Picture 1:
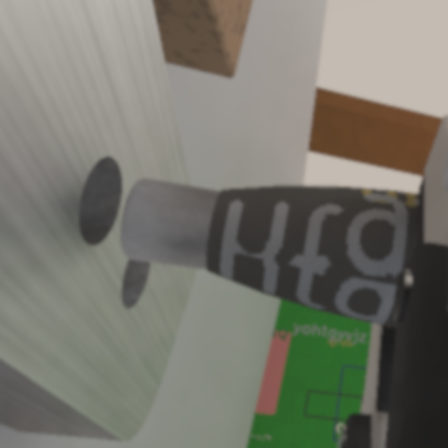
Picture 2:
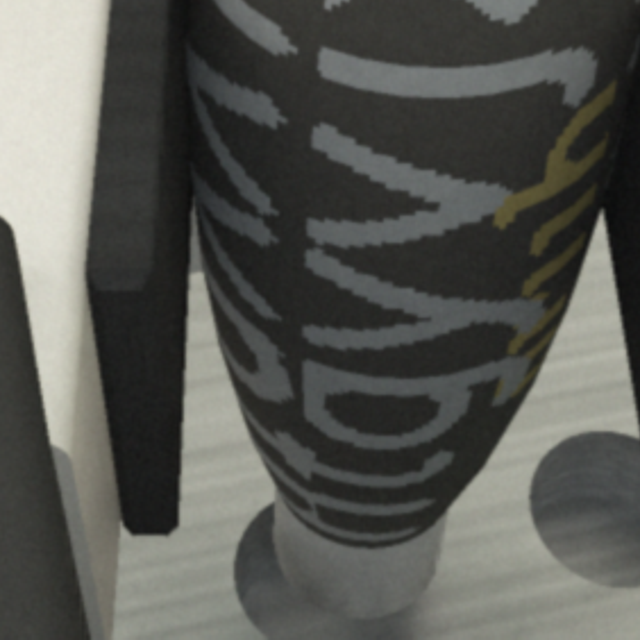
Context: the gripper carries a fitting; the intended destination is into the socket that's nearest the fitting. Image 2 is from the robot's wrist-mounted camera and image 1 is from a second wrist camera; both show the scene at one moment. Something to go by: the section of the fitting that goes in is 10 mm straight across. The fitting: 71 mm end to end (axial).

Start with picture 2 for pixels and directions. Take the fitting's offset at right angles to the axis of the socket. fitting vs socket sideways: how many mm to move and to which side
2.2 mm, left
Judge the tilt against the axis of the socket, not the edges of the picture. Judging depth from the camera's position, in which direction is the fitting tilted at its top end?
Away from the camera's position
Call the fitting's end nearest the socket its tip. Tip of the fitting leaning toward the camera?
Yes
